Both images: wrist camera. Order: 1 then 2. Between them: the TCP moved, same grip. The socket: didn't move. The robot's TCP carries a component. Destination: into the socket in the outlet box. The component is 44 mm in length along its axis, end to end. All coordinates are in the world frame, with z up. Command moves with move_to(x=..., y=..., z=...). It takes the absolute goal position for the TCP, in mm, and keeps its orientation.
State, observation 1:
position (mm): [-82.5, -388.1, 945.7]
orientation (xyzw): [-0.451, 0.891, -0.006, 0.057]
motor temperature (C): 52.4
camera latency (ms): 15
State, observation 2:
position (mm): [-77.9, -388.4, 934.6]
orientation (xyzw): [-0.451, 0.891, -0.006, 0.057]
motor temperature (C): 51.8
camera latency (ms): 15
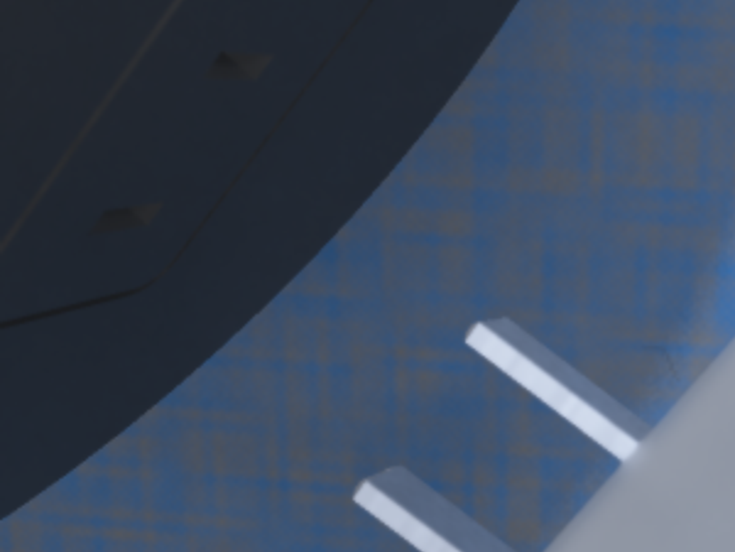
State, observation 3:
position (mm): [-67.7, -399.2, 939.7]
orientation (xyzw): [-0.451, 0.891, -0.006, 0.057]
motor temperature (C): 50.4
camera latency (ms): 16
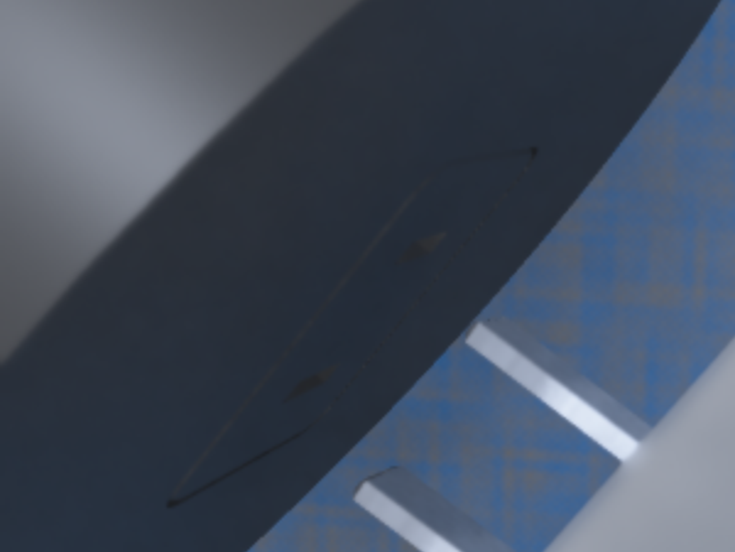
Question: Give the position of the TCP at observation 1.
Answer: [-82.5, -388.1, 945.7]
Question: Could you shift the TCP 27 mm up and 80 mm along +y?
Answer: move_to(x=-67.7, y=-319.2, z=966.7)
